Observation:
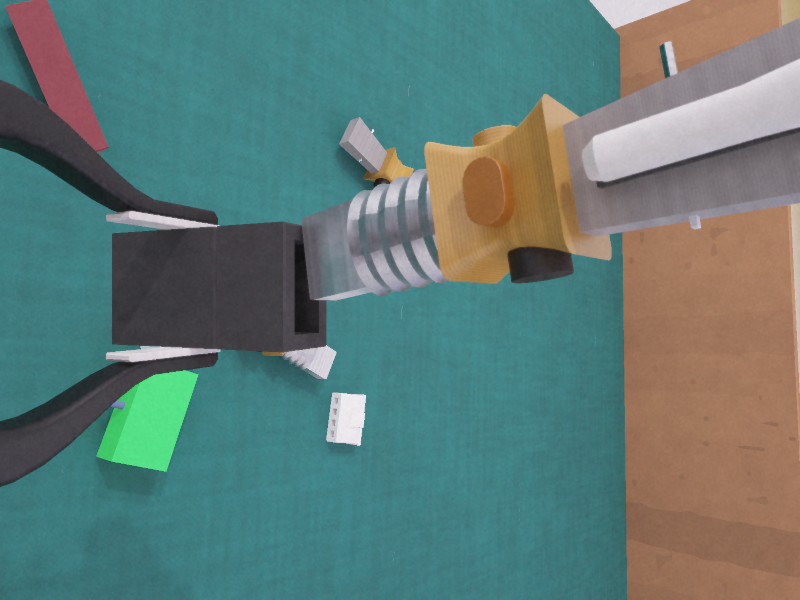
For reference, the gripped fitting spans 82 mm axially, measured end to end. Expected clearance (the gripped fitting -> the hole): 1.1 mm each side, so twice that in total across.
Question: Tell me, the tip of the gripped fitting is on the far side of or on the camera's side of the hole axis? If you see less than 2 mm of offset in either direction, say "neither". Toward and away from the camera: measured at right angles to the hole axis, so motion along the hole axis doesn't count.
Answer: neither
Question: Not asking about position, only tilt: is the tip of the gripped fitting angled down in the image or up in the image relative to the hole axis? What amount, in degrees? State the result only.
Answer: Down, 10°
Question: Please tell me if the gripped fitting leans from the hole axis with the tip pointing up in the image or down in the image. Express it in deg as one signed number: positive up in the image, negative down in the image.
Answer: -10
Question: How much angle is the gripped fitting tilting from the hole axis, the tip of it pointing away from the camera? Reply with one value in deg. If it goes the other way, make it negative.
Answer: 13
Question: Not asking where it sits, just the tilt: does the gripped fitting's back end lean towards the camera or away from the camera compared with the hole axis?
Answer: Towards
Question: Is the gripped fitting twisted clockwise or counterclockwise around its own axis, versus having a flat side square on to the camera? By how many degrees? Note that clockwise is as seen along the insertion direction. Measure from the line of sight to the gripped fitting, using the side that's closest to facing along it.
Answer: Clockwise, 15°
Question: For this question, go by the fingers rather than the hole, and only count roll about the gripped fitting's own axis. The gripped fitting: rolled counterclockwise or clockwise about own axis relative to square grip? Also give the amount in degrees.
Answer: Clockwise, 3°
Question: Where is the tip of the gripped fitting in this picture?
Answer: x=317, y=260
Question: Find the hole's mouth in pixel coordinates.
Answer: x=307, y=287
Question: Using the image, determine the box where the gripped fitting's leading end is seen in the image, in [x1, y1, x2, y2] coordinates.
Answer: [301, 220, 332, 299]
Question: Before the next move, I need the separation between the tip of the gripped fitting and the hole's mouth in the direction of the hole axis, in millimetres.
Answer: 2.6 mm
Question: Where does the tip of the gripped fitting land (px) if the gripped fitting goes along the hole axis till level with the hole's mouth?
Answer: x=306, y=260
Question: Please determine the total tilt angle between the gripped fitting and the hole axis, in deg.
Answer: 16°
